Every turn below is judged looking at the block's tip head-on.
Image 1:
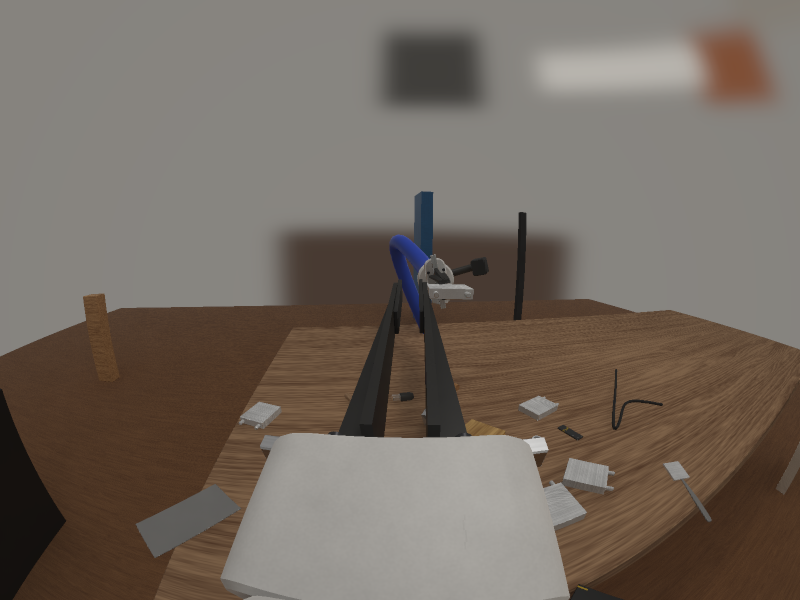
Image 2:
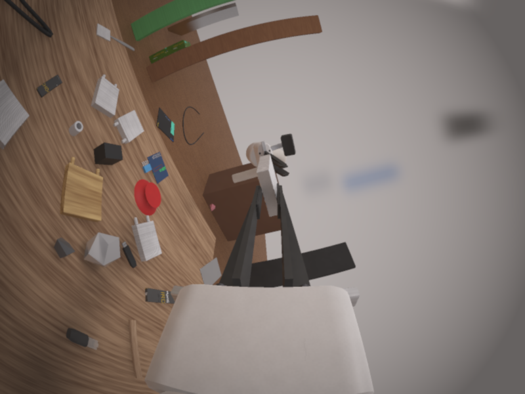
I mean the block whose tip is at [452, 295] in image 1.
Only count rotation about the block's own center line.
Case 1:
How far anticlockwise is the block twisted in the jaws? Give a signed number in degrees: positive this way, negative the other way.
-12
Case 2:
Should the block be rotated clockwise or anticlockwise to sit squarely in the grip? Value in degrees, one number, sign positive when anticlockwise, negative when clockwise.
12
